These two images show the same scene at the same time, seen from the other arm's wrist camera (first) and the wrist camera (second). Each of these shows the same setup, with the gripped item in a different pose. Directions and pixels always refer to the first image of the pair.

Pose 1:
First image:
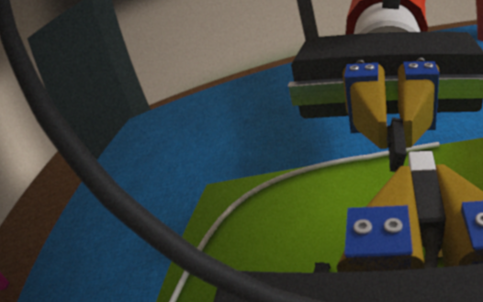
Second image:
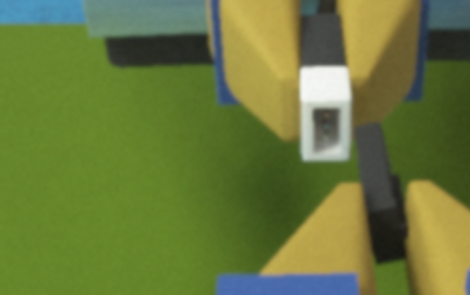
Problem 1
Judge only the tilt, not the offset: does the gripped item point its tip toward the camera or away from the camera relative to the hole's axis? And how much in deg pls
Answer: away, 1 degree

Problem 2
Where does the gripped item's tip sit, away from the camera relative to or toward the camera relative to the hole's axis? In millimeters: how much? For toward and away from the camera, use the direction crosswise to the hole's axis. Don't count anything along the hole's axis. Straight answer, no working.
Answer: away, 0.2 mm

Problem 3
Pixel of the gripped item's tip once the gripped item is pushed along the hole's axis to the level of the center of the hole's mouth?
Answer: [398, 168]

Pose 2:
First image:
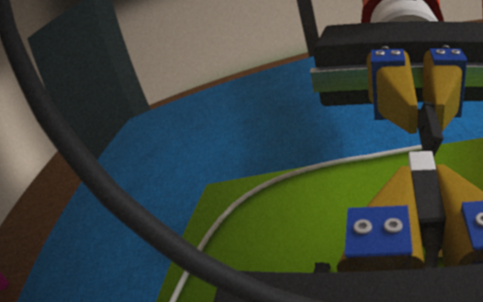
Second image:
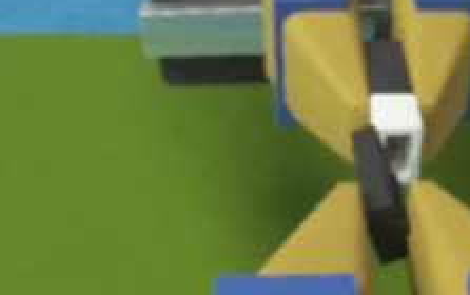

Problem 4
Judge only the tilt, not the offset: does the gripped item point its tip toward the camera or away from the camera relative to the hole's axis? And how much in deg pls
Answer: away, 3 degrees

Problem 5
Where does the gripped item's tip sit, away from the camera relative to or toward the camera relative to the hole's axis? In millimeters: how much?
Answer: toward, 4.3 mm

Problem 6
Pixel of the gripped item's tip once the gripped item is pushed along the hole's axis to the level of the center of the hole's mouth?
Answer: [435, 154]

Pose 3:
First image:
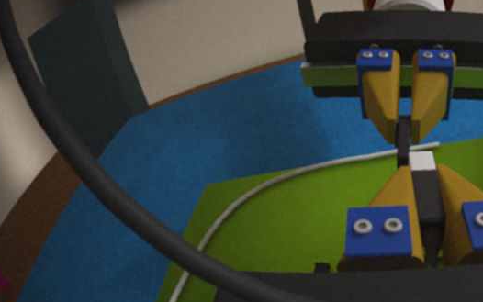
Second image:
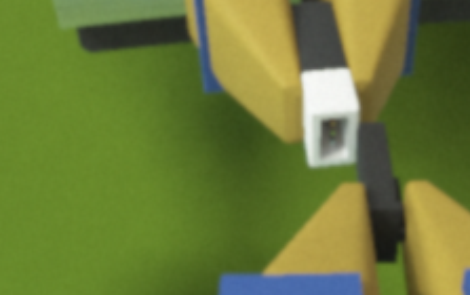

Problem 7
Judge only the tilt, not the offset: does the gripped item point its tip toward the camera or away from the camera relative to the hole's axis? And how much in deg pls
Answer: away, 8 degrees

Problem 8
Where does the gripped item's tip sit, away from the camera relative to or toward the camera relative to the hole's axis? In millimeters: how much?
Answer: away, 0.2 mm

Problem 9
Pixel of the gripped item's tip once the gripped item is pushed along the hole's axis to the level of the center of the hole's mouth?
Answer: [403, 168]

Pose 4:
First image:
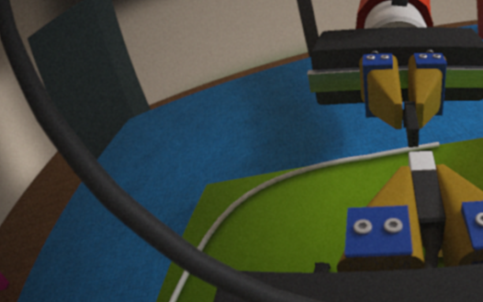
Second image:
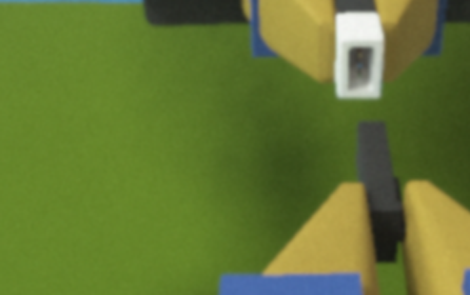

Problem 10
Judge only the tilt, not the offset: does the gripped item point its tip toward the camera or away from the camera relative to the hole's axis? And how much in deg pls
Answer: toward, 1 degree

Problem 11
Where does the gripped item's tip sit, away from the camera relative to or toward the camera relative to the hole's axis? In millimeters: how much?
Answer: away, 2.4 mm

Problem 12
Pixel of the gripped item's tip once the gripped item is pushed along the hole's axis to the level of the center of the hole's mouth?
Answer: [418, 170]

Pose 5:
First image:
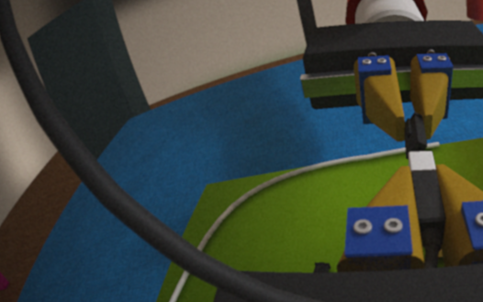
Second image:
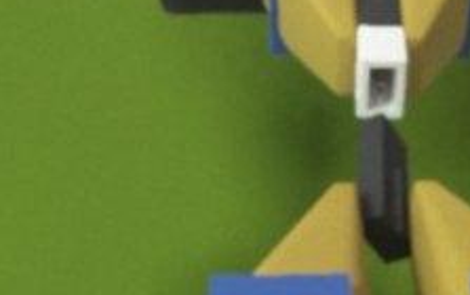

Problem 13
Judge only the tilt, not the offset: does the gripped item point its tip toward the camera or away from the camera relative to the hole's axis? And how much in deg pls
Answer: toward, 3 degrees

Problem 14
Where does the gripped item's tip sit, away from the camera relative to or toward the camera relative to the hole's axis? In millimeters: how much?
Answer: away, 1.7 mm

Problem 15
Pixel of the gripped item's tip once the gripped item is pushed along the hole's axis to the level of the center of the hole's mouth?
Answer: [419, 169]

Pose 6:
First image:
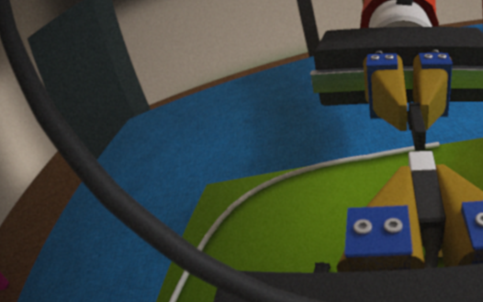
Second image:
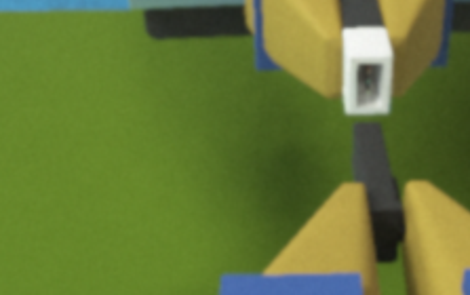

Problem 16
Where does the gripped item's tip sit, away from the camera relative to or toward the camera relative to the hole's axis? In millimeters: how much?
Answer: away, 1.6 mm

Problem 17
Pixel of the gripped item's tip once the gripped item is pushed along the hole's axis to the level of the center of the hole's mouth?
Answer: [425, 167]
